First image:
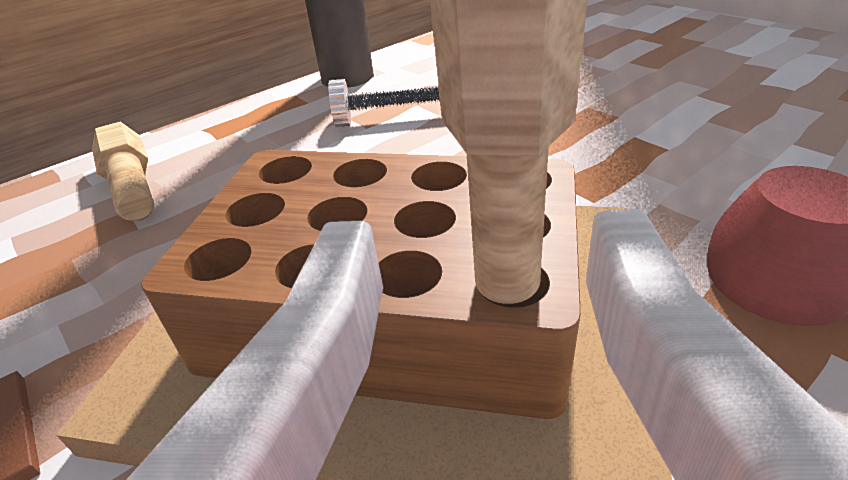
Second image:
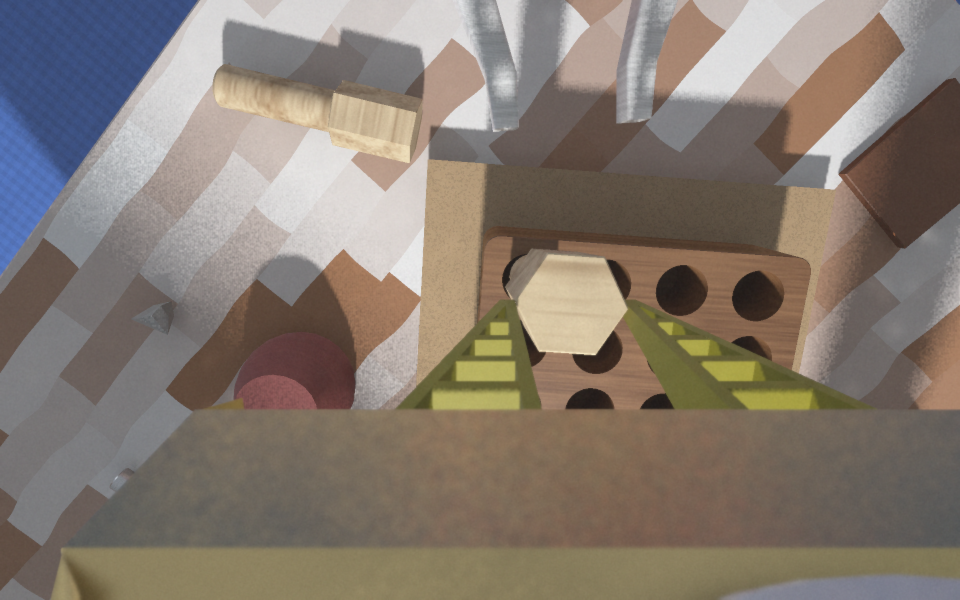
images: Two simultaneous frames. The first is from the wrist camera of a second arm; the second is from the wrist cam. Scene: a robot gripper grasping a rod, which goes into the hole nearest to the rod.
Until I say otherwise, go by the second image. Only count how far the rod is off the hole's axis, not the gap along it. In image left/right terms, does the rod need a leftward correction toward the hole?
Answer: Yes
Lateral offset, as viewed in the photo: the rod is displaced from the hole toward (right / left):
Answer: Right
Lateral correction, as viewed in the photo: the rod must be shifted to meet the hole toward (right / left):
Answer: Left
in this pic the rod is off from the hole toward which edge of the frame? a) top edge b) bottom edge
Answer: a
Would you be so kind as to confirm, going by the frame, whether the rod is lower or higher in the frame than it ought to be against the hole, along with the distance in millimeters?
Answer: Higher, 2 mm
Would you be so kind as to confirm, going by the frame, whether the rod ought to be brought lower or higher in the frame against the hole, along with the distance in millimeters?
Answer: Lower, 2 mm
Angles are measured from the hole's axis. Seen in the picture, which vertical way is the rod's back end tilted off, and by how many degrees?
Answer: Up, 6°
